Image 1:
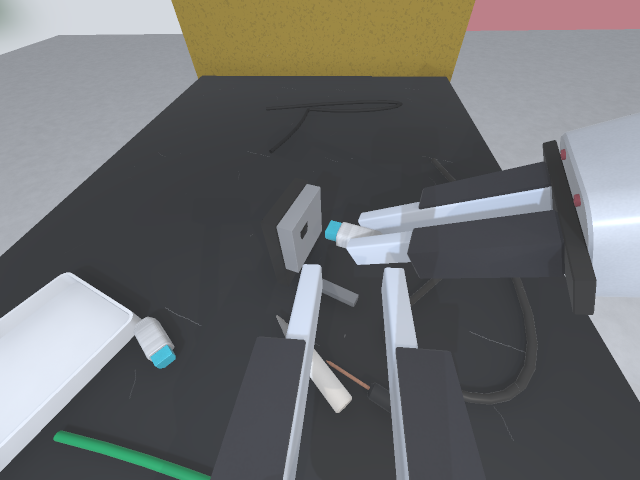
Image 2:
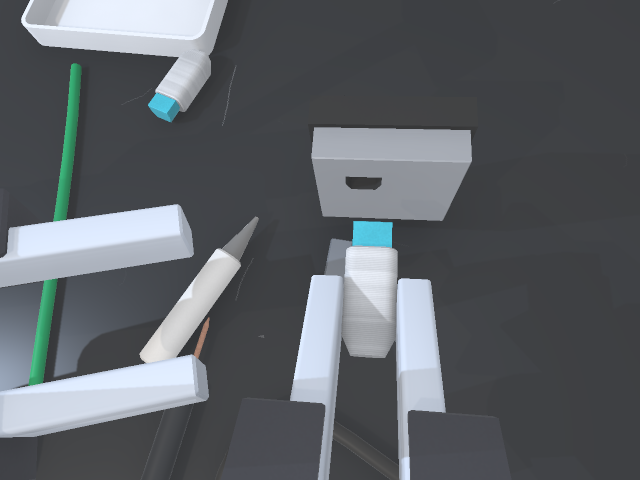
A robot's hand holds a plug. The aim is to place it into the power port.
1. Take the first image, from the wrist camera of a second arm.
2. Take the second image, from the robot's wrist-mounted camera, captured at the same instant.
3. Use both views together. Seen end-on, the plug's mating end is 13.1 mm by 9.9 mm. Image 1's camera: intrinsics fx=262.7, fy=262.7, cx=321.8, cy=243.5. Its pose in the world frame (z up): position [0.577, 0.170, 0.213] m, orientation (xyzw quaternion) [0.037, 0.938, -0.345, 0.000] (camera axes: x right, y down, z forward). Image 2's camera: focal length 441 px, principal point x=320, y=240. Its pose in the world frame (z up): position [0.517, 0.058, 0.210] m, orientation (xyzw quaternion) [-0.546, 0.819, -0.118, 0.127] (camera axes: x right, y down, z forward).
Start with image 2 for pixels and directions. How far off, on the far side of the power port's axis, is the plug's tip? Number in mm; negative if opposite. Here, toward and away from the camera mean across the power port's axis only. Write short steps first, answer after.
Image 2: leading end at x=372, y=226, power port at x=363, y=183
Image 1: leading end at x=327, y=230, power port at x=304, y=231
Let g be the gap along the axis, d the offset away from image 2's camera, and s the offset to the right in image 2
s ≈ 4.0 mm
In image 2 it looks 14.9 mm out along the axis: 0.89 g + 0.45 d - 0.01 s = 14.9
In image 1 it looks -5.7 mm across the axis (down is positive): 0.63 d - 0.78 s = -5.7
Solving: g = 18.9 mm, d = -4.1 mm
Final answer: -4.1
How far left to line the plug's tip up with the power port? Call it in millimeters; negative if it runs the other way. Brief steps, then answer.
Leading end at x=372, y=226, power port at x=363, y=183
Gap along the axis ≈ 18.7 mm
Pushed straight in, it lands at x=374, y=178
Its miss has a component of 10.9 px right
Scale that way ≈ 2.72 px/mm
Offset = 10.9 / 2.72 = 4.0 mm
Final answer: +4.0
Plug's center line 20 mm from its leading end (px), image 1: x=352, y=237
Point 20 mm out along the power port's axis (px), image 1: x=327, y=237
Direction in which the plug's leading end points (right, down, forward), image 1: [-0.93, -0.27, 0.26]
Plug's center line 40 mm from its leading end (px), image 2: x=368, y=342
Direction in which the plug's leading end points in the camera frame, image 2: [0.08, -0.94, 0.33]
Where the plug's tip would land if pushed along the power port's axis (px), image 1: x=306, y=224
